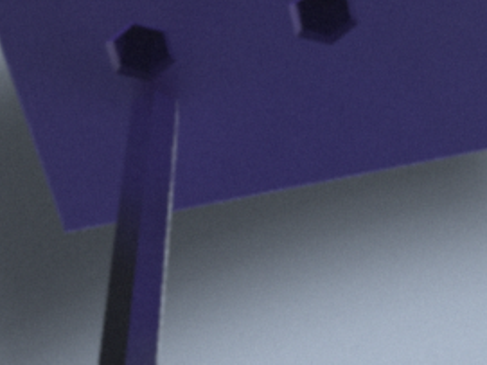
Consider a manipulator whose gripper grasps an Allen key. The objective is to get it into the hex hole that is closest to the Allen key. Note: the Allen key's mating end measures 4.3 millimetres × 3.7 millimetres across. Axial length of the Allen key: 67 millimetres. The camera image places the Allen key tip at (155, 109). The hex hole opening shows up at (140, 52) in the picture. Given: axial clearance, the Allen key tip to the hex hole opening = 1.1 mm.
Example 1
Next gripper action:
Roll the Allen key 14° anticlockwise, as seen from its rear end. Move the Allen key 2 mm to the left and 5 mm nearer to the camera. Then slide it straight in.
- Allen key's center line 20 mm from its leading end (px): (135, 298)
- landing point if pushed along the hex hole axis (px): (156, 101)
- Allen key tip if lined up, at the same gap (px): (139, 60)
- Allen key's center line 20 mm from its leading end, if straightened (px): (135, 299)
